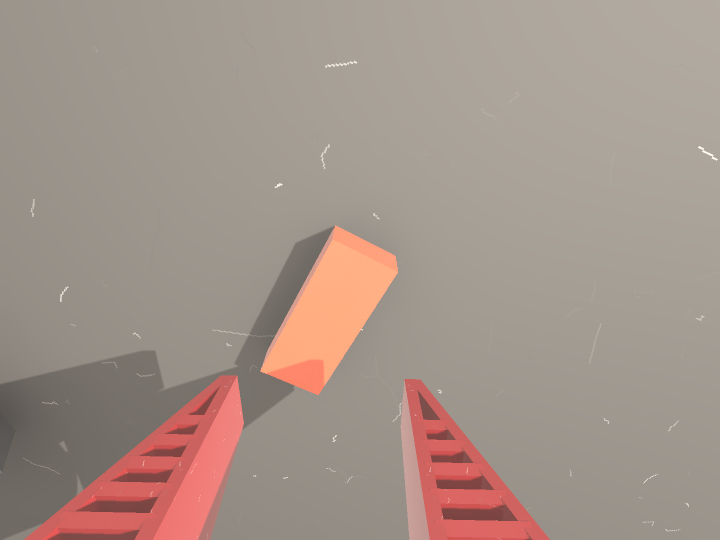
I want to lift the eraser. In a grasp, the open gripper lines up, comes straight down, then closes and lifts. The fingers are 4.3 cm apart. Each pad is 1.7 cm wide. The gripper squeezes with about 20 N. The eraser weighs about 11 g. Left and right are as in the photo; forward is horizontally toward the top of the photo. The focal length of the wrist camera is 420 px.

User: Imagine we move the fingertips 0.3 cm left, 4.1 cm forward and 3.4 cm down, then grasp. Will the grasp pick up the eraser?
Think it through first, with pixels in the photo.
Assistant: Open fingertips: (243, 212) and (388, 215)
Their height above the table: 0.3 cm
Way in: clear.
The fingers overlap it by 0.8 cm from their tips.
They meet a corner or a slope.
That's too steep for friction to hold.
Answer: No.

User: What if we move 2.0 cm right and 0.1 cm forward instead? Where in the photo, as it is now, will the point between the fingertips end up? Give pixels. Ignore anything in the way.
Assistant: (396, 399)
